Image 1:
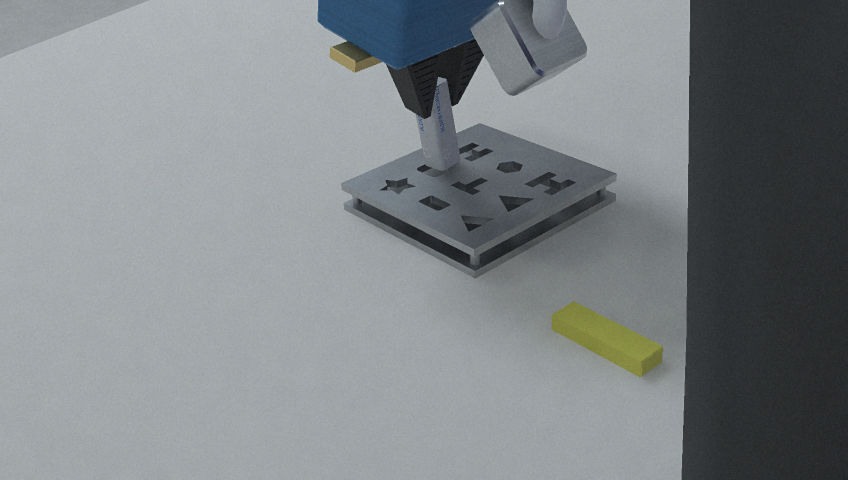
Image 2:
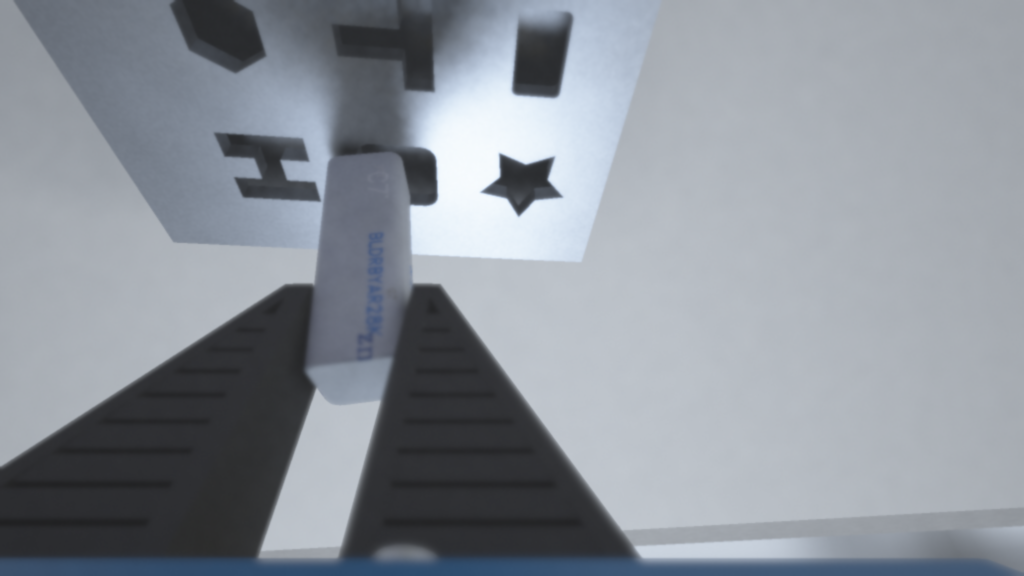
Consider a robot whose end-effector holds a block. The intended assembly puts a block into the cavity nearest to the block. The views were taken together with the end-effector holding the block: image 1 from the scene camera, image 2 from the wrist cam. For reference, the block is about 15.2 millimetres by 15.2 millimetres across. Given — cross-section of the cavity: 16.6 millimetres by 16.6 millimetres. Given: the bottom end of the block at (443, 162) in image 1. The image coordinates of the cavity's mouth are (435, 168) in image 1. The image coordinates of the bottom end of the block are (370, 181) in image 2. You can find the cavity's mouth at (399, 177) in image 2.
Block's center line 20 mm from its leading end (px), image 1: (437, 130)
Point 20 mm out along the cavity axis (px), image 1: (433, 134)
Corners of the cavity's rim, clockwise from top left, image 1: (414, 169), (436, 158), (457, 167), (434, 178)
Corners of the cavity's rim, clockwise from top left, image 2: (354, 142), (436, 148), (438, 207), (366, 203)
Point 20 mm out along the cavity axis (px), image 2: (387, 245)
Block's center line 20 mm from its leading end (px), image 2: (368, 250)
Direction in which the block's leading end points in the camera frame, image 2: [-0.14, -0.80, 0.58]
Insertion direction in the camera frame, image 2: [-0.01, -0.80, 0.60]
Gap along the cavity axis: 1.2 mm
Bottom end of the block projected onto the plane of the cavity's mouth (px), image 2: (371, 177)
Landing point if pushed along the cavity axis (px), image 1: (443, 164)
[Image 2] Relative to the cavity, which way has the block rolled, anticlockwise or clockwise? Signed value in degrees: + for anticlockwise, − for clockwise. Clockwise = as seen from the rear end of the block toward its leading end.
5
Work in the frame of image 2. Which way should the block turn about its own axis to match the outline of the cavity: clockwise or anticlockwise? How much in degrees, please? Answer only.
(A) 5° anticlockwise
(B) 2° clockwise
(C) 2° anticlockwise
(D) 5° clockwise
D
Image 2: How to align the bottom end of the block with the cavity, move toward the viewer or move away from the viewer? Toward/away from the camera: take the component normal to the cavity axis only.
Toward
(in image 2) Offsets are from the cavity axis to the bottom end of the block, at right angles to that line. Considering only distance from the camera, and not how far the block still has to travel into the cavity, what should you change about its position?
Move it closer to the camera
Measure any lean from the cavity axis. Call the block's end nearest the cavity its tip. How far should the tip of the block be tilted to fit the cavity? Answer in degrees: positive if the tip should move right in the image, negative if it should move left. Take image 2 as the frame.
+7°
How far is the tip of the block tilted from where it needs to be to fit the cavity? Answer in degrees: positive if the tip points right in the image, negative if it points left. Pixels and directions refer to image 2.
-7°
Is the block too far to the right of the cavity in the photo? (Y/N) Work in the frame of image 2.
N
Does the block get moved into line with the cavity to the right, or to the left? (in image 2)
right
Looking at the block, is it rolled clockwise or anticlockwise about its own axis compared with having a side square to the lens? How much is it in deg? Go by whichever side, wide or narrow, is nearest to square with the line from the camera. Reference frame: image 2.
14° anticlockwise
